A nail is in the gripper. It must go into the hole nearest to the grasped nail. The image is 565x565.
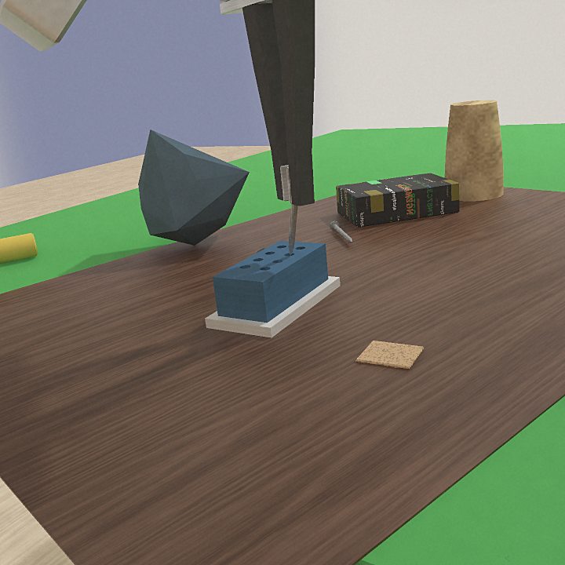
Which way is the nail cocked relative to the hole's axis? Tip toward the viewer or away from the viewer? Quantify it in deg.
3° away

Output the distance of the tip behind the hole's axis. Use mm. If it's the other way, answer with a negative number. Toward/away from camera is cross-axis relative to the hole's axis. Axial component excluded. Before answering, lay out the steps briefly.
Tip at (290, 255), hole at (289, 254)
Gap along the axis ≈ 0.2 mm
Pushed straight in, it lands at (290, 255)
Its miss has a component of 1.5 px toward the viewer
Scale that way ≈ 0.54 px/mm
Offset = 1.5 / 0.54 = 2.8 mm
Answer: -2.8

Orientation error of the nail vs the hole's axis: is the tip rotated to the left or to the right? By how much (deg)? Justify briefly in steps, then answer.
Tip at (290, 255)
20 mm back along its center line: (293, 219)
If it were straight, that would be at (286, 218)
The difference has a component of 6.6 px to the right
At about 1.92 px/mm, that's 6.6 / 1.92 = 3.4 mm
Its tail end leans asin(3.4 / 20) = 10° that way, so its tip points to the left
Answer: 10° left

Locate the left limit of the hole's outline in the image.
(284, 255)

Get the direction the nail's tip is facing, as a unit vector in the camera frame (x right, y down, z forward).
[-0.08, 0.92, 0.37]

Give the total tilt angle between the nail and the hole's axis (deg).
10
